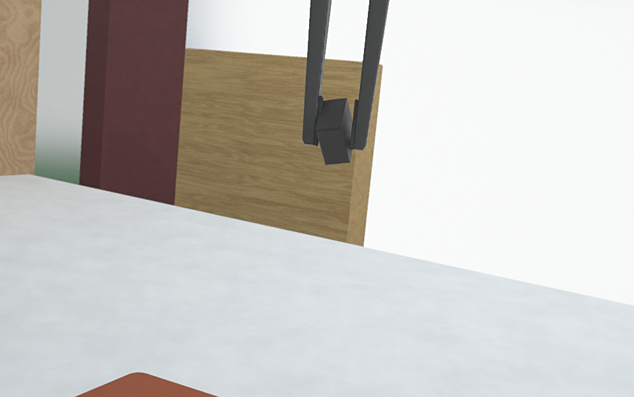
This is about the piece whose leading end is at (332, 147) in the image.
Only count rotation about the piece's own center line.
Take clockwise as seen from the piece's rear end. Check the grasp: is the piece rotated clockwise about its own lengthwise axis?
yes

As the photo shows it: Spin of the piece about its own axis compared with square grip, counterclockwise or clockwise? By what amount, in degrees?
counterclockwise, 14°
